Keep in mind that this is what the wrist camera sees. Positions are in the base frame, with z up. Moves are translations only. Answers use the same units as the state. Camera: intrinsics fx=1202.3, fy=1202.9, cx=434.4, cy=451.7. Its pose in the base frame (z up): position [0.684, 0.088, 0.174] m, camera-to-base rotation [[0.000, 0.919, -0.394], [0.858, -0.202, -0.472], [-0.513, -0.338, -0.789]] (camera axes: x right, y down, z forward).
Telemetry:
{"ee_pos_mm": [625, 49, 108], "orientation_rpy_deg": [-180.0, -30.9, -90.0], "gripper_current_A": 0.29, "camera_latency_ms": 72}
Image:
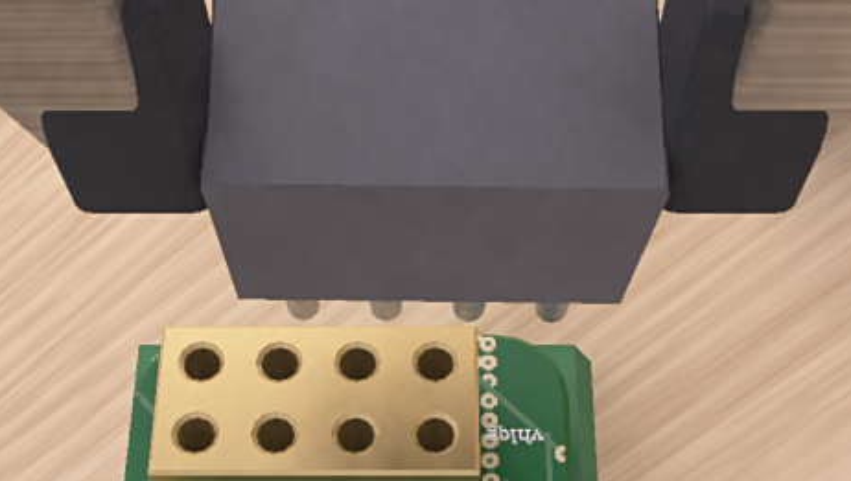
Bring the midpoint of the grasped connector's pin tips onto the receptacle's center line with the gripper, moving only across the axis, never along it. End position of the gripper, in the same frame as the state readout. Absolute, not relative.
[635, 39, 114]

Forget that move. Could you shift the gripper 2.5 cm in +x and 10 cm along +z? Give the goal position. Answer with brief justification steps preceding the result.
Now at [625, 49, 108]
Move by [25, 0, 100]
x: 625 + 25 = 650
y: 49 + 0 = 49
z: 108 + 100 = 208
Answer: [650, 49, 208]
